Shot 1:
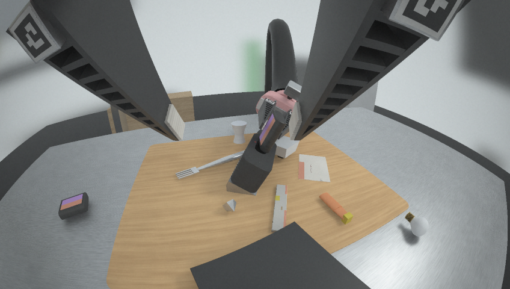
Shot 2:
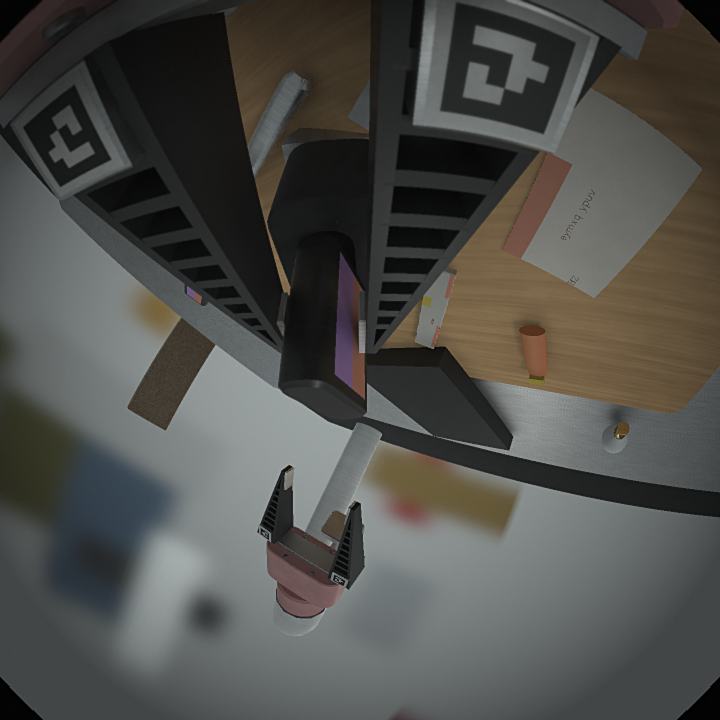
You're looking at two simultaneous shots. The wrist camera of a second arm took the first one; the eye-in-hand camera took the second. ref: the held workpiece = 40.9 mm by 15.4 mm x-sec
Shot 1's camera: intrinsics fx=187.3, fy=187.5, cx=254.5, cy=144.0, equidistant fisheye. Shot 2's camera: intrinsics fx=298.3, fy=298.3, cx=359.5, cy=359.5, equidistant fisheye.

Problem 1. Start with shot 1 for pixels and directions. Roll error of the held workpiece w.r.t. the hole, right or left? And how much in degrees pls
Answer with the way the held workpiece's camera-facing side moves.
17 deg right

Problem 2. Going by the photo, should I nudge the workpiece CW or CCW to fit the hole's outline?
Nudge it 17° CW.

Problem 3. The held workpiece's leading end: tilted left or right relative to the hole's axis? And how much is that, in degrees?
0 deg

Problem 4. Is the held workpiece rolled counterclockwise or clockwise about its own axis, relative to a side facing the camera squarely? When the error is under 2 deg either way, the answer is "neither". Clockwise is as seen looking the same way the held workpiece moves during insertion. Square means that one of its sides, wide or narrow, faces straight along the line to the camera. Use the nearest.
counterclockwise

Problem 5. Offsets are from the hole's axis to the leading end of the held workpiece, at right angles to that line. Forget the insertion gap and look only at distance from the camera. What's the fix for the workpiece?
Move it toward the camera.

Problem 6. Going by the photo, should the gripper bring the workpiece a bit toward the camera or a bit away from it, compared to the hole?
A bit toward the camera, 2.7 mm.

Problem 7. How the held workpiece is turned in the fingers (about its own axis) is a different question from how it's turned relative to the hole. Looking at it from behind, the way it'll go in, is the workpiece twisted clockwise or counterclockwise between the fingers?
counterclockwise

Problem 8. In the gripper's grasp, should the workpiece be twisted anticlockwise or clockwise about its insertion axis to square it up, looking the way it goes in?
Clockwise
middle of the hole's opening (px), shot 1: (262, 145)
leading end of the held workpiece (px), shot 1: (263, 145)
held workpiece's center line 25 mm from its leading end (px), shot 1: (270, 132)
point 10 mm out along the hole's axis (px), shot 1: (265, 140)
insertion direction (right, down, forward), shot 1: [-0.44, 0.77, 0.46]
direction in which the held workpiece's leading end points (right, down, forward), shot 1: [-0.43, 0.77, 0.46]
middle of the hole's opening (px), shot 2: (332, 272)
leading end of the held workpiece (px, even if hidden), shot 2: (334, 268)
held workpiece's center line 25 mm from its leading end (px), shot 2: (331, 323)
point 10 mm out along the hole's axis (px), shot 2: (331, 292)
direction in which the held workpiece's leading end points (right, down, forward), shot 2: [0.00, -0.92, 0.40]
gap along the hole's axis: 0.2 mm
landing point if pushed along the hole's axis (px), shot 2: (334, 268)
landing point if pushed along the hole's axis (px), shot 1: (263, 145)

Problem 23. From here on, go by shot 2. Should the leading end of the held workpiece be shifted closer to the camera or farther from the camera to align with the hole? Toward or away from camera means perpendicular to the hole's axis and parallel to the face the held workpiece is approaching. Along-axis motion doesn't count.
farther

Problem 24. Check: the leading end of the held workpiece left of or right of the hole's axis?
right

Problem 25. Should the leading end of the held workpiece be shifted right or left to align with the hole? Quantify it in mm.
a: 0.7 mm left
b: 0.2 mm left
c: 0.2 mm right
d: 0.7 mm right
a
